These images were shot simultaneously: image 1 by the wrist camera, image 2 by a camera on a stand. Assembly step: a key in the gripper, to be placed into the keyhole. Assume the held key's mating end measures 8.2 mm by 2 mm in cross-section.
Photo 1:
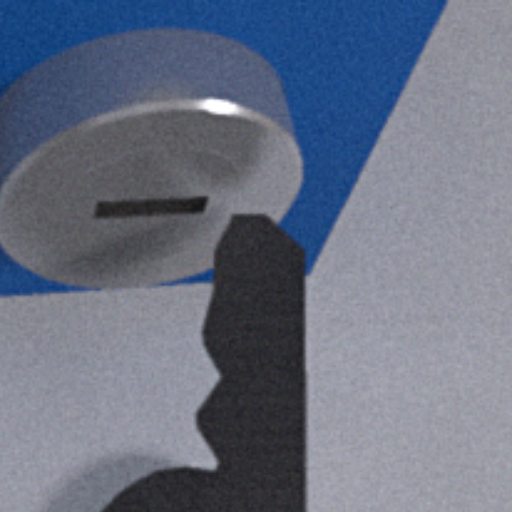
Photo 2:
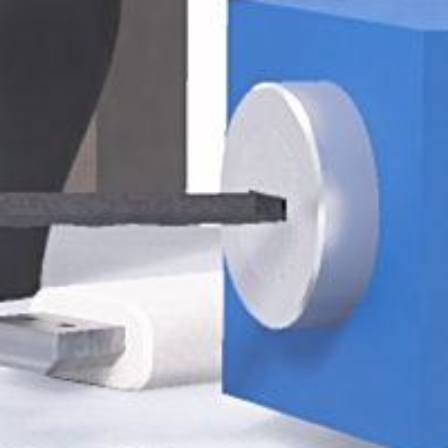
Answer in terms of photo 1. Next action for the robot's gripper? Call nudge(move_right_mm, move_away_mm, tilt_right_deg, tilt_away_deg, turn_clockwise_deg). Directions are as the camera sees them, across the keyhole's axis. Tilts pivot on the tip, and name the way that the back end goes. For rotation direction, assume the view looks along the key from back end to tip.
nudge(-6.7, -2.0, 13, 5, 15)
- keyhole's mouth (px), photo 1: [151, 207]
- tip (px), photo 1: [249, 222]
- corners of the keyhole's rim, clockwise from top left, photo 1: [97, 201], [209, 195], [203, 212], [92, 218]
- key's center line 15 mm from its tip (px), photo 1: [248, 405]
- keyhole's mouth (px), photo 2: [267, 205]
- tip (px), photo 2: [279, 209]
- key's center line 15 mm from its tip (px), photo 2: [114, 210]
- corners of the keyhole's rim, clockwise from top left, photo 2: [248, 189], [287, 198], [286, 222], [248, 212]
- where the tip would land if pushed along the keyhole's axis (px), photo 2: [299, 208]
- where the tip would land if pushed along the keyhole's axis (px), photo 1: [243, 198]
